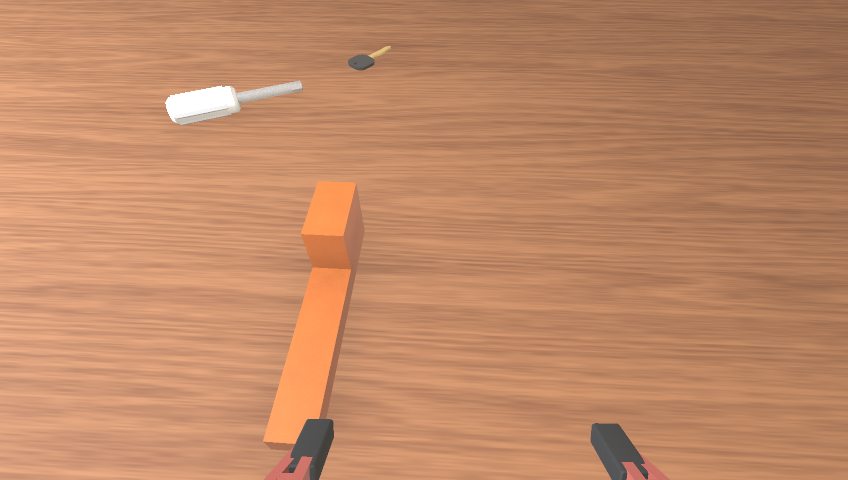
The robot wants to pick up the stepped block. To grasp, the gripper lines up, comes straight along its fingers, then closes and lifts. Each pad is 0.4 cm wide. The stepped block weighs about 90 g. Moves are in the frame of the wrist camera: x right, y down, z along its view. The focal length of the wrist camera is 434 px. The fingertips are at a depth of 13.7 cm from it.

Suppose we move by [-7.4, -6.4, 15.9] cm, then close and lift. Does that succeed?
Yes

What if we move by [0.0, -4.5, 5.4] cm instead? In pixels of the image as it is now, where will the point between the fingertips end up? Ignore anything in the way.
[450, 275]

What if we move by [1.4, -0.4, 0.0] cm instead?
[505, 418]
